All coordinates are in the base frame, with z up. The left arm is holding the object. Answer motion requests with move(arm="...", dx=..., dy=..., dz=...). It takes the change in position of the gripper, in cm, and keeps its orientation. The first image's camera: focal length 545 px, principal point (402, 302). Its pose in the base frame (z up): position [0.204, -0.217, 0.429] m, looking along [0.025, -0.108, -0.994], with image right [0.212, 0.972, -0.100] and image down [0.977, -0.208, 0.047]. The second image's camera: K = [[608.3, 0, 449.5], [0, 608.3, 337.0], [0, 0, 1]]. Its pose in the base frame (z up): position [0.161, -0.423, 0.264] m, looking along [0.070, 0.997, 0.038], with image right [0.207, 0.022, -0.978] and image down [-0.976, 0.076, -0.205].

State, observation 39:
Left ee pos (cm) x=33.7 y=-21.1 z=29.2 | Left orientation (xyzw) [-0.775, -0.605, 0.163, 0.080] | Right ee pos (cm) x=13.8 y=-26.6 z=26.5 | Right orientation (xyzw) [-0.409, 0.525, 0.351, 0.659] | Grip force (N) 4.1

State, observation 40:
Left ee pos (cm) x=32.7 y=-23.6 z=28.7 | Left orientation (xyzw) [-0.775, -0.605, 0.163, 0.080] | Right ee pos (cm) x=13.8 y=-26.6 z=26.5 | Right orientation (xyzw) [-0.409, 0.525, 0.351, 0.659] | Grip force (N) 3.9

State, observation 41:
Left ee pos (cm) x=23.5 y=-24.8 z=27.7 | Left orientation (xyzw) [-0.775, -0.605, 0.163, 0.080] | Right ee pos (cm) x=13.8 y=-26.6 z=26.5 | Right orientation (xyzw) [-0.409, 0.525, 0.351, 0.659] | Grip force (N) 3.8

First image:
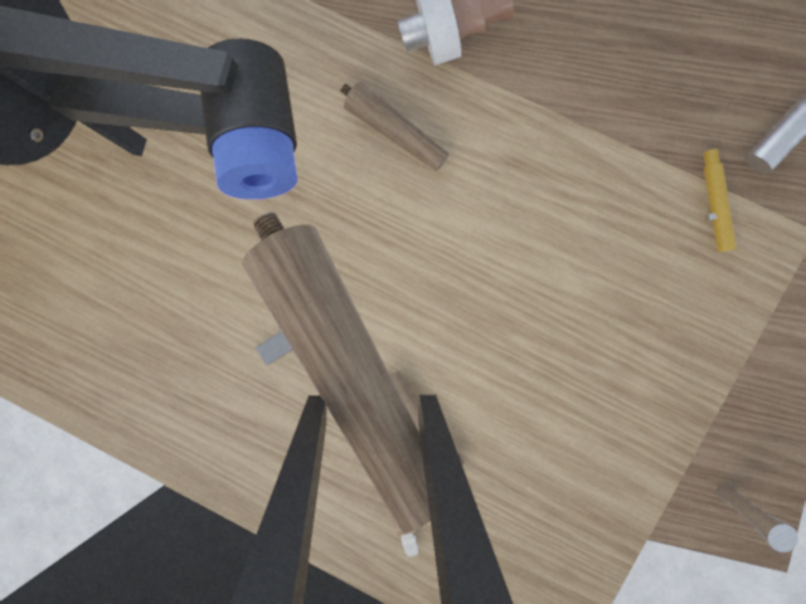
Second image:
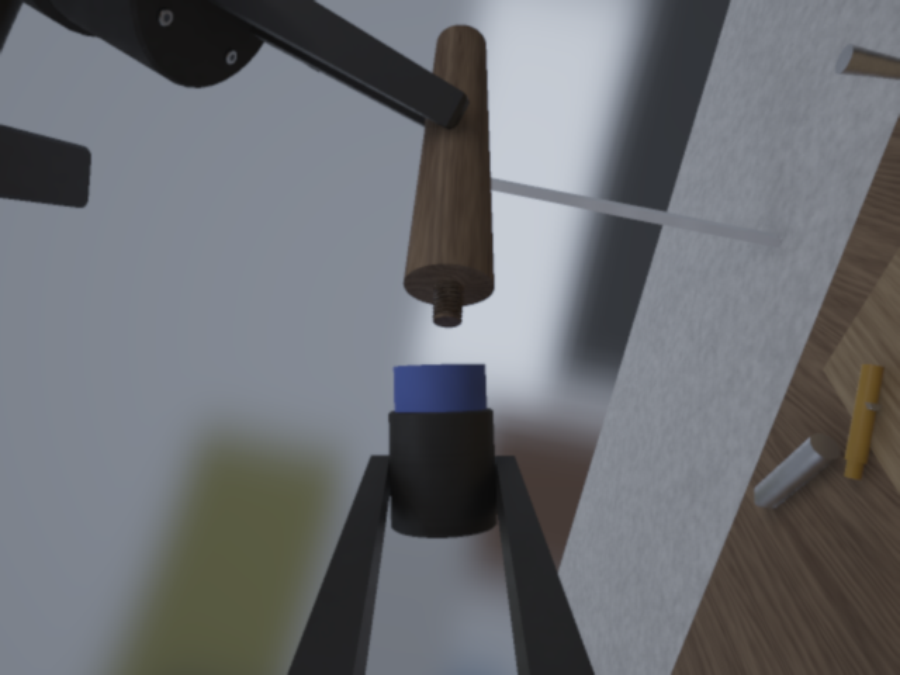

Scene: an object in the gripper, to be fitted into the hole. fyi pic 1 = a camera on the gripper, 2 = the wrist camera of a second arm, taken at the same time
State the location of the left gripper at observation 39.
x=33.7 y=-21.1 z=29.2

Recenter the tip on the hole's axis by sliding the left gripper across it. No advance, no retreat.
move(arm="left", dx=-0.1, dy=0.0, dz=0.2)

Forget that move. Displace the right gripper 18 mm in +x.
move(arm="right", dx=1.8, dy=0.0, dz=0.0)
